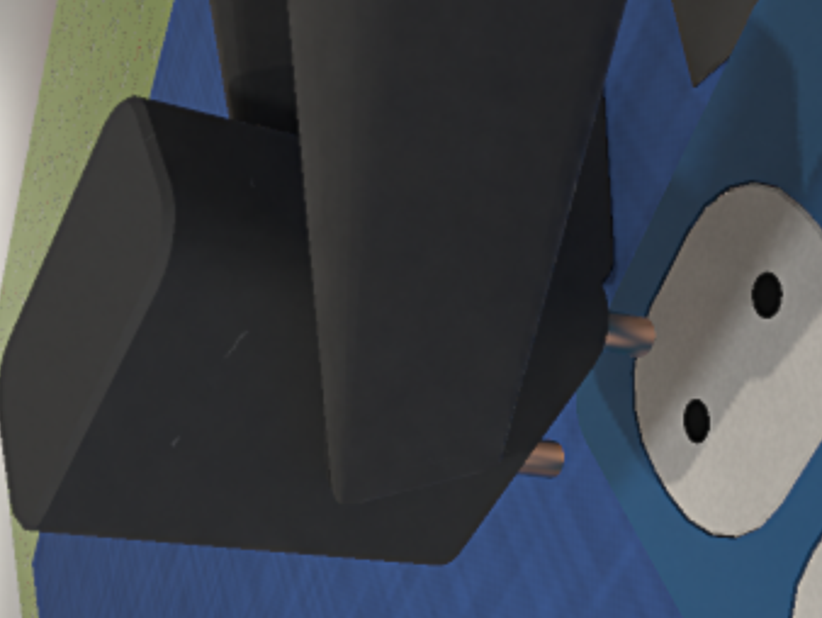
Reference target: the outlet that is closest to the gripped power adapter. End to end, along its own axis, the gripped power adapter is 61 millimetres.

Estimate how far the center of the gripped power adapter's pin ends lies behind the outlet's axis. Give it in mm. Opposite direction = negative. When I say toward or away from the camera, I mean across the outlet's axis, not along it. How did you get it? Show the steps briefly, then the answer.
Tip at [598, 400], outlet at [730, 360]
Gap along the axis ≈ 14.9 mm
Pushed straight in, it lands at [709, 401]
Its miss has a component of 21.5 px away from the viewer
Scale that way ≈ 5.5 px/mm
Offset = 21.5 / 5.5 = 3.9 mm
=> 3.9

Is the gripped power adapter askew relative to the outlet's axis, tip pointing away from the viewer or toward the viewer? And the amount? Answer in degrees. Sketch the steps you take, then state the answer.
If it were straight, the gripped power adapter would be seen about 58° from end-on
It's seen about 50° from end-on
Its back end leans 58 - 50 = 8° toward the viewer, so its tip points away from the viewer
=> away, 8 degrees

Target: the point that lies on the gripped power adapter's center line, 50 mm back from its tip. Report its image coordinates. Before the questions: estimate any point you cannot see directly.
[186, 333]

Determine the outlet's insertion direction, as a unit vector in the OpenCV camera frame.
[0.92, 0.05, 0.38]

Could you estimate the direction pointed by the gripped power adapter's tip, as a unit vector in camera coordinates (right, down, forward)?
[0.85, 0.19, 0.49]

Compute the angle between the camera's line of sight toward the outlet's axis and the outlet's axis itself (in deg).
52 degrees

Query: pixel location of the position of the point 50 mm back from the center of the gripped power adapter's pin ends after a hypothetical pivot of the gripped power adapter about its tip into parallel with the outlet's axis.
[157, 398]
